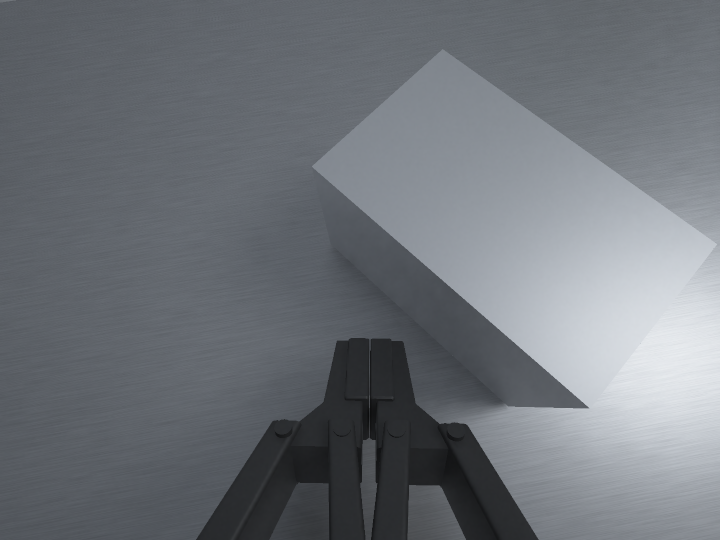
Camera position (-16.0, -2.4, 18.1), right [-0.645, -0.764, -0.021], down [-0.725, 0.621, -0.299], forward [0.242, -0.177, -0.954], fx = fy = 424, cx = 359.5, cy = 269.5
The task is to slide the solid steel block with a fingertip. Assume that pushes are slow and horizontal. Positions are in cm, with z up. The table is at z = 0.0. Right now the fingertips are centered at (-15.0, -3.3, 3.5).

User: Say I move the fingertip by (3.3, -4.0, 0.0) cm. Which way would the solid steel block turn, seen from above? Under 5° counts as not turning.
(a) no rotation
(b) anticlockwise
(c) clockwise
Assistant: c
